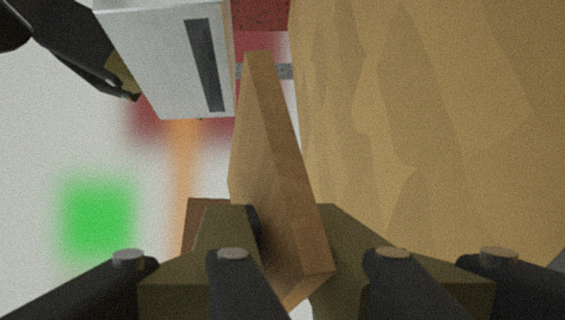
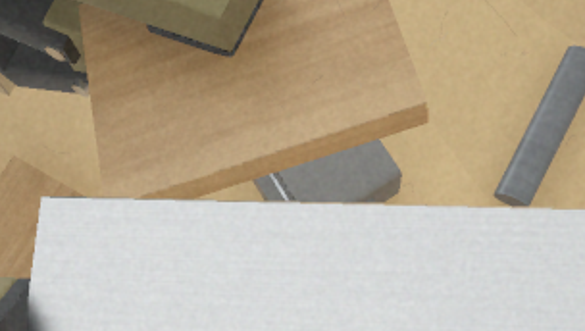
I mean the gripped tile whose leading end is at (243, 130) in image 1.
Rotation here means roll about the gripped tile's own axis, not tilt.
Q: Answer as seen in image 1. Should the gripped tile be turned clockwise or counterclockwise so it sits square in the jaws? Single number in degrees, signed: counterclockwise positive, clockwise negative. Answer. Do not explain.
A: 3
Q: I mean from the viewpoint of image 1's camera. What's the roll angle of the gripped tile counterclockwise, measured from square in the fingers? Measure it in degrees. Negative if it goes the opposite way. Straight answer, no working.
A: -3
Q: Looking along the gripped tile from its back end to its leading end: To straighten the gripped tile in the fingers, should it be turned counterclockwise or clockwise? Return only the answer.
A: Counterclockwise
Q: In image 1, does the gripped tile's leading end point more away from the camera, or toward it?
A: Away
